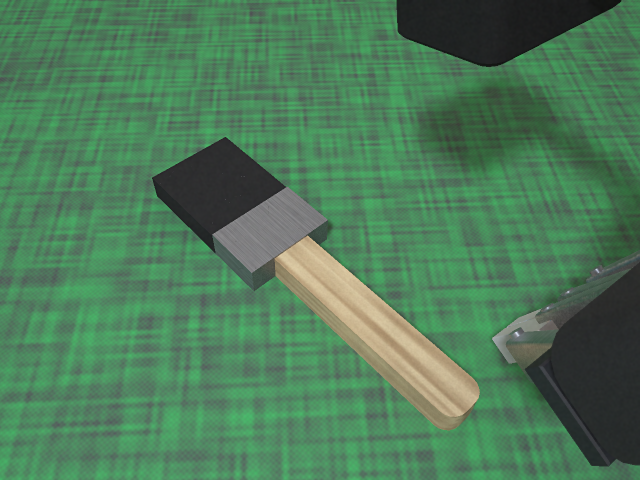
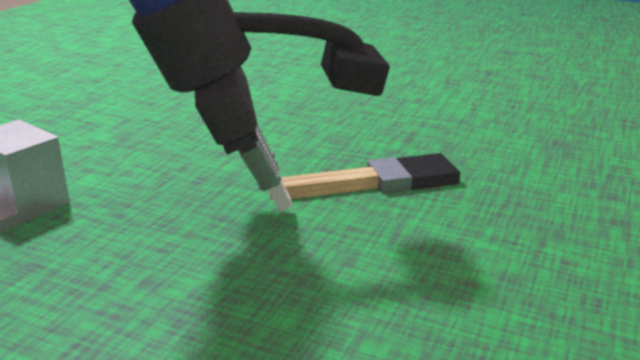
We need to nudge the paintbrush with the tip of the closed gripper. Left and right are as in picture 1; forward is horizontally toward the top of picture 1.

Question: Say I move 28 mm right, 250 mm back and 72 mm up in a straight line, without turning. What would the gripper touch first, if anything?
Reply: Nothing
